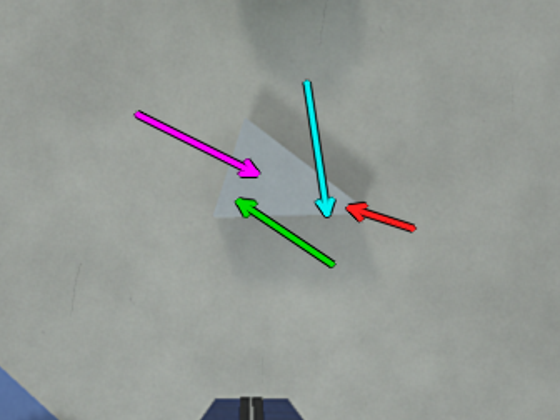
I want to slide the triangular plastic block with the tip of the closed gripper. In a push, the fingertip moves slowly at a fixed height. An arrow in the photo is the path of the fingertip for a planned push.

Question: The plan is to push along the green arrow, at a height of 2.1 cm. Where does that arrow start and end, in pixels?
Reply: From (332, 264) to (239, 201)

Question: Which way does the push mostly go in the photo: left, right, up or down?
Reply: left

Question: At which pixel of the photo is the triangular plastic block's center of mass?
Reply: (274, 184)

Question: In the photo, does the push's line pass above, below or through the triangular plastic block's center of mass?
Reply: Below it

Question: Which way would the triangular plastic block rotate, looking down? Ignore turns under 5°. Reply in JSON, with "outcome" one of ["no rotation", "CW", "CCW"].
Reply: {"outcome": "CW"}
